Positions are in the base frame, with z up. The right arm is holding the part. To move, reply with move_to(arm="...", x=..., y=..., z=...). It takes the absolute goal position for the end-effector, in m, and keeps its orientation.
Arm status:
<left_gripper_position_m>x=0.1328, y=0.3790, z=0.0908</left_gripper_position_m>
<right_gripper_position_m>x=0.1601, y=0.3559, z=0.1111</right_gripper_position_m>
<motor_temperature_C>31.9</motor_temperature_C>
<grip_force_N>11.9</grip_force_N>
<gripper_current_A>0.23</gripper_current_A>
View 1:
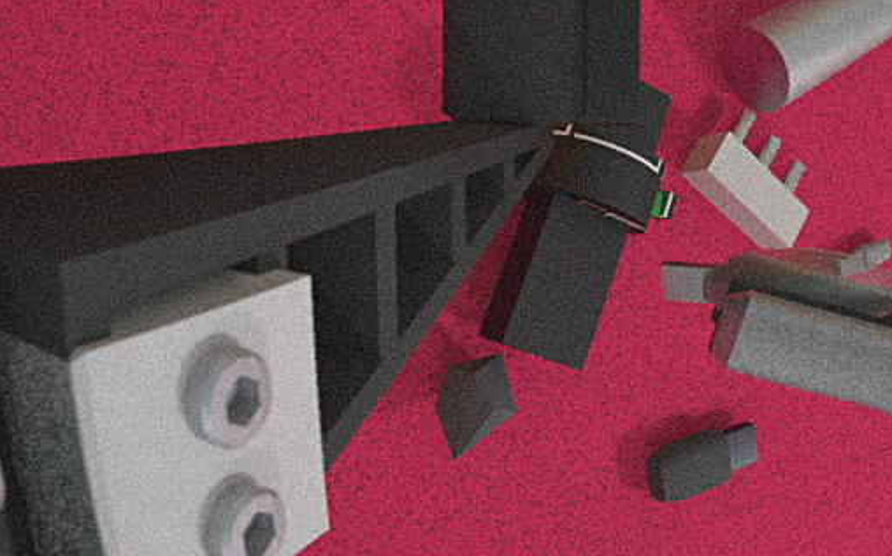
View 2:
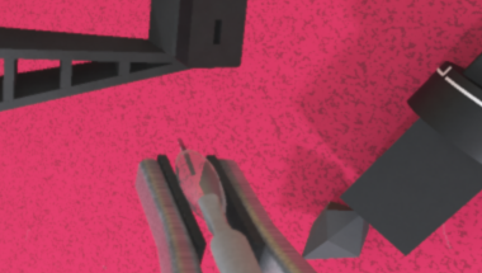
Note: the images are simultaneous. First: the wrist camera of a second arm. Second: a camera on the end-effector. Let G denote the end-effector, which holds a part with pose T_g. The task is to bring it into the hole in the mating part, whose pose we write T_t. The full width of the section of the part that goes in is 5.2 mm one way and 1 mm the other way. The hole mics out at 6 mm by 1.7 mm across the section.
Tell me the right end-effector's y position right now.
0.3559 m
